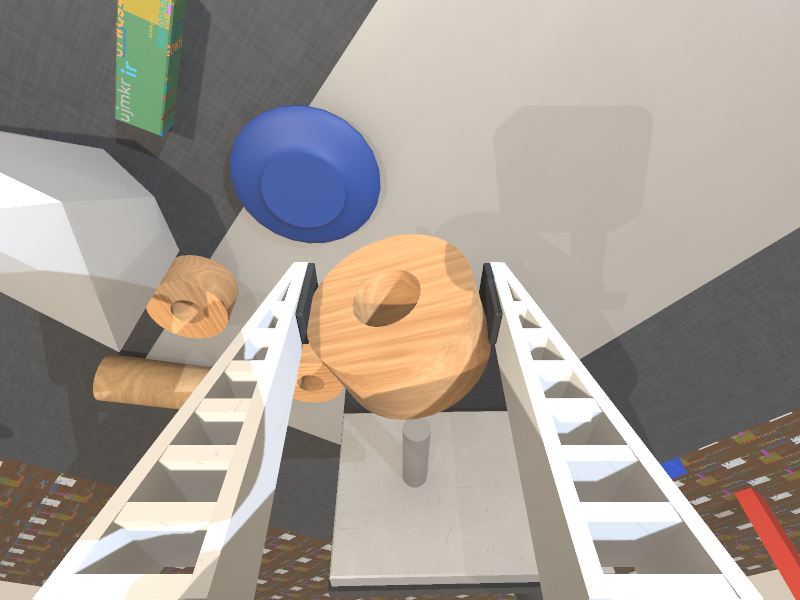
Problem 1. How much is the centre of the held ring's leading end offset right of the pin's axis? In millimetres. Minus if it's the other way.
-1.6
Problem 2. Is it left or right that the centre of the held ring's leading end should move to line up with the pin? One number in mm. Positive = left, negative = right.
-1.6
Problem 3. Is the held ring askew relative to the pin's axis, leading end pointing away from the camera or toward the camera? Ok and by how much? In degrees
Away, 8°
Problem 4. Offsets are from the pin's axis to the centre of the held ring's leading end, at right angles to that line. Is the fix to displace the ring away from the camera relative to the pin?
Yes
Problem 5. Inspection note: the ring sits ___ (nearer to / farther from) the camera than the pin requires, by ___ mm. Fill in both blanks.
Nearer to, 3.1 mm
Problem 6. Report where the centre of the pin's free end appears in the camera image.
x=416, y=428
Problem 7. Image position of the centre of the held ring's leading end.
x=414, y=347
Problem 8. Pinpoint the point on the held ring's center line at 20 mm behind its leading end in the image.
x=386, y=298
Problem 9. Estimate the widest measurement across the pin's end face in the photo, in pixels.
28 px
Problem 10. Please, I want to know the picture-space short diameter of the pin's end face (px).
25 px
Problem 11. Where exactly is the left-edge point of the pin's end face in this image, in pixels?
x=402, y=427
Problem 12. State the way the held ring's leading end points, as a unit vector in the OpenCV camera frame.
[0.32, 0.61, 0.72]
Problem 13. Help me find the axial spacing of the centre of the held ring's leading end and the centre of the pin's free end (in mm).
42.0 mm
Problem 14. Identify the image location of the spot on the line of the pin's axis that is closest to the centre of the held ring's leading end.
x=421, y=338
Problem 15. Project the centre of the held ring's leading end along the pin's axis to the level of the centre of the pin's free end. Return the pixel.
x=411, y=436
